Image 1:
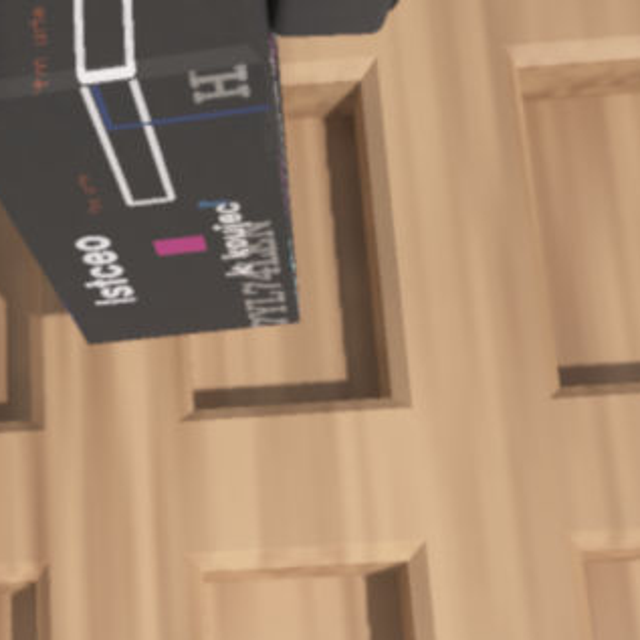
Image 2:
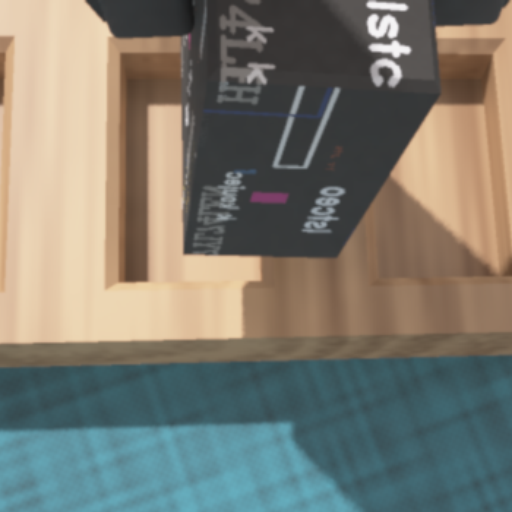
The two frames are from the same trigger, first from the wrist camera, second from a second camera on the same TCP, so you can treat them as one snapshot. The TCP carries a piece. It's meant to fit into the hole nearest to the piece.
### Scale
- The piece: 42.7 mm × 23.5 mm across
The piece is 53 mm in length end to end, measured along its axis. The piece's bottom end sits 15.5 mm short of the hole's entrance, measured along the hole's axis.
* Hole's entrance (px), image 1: (280, 233)
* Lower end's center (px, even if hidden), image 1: (183, 161)
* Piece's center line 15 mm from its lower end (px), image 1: (163, 91)
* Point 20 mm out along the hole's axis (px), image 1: (288, 154)
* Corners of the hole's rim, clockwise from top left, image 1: (174, 85), (362, 70), (394, 392), (193, 405)
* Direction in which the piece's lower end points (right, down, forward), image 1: [0.18, 0.24, 0.95]
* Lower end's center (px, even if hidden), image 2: (256, 130)
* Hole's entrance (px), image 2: (188, 158)
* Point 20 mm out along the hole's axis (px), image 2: (180, 101)
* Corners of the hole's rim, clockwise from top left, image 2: (118, 46), (255, 47), (261, 276), (116, 279)
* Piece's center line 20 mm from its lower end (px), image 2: (274, 62)
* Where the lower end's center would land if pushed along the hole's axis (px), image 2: (255, 171)
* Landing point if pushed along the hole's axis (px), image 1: (187, 221)
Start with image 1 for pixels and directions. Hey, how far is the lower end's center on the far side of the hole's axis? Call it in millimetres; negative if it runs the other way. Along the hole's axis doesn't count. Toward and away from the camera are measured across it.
2
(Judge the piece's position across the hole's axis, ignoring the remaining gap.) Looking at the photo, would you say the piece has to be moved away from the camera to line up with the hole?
No
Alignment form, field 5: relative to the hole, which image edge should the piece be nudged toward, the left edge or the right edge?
Right edge
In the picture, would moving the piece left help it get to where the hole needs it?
No
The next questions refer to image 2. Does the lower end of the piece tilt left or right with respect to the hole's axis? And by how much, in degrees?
6 degrees left
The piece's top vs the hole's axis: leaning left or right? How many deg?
6 degrees right
